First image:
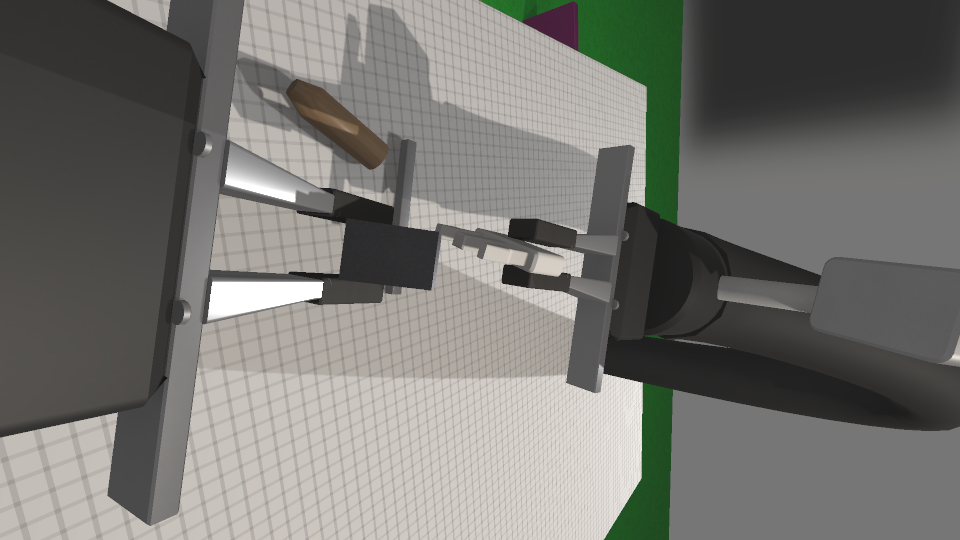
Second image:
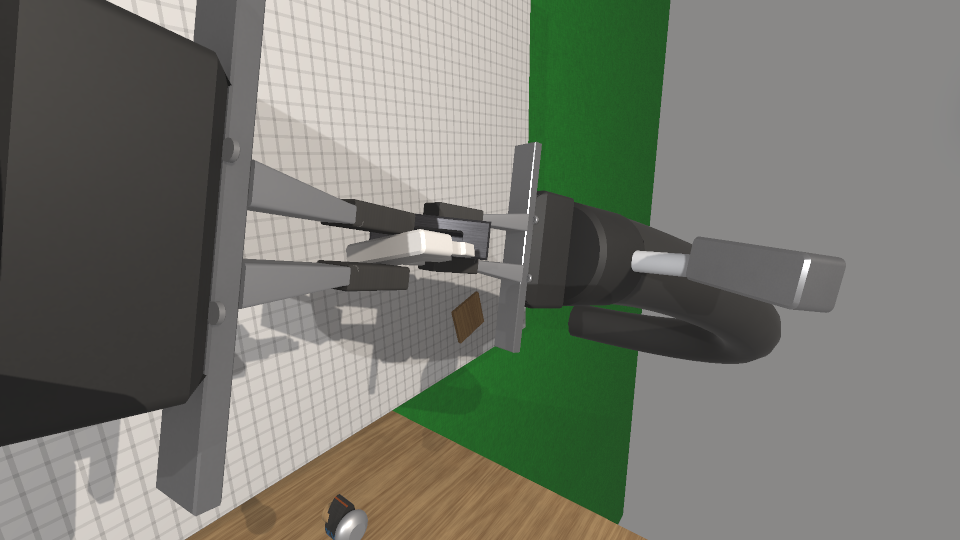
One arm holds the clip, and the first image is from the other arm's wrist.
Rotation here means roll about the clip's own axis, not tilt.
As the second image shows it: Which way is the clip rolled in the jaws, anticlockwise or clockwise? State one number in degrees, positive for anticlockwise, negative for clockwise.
+13
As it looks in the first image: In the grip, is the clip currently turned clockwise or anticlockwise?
Clockwise
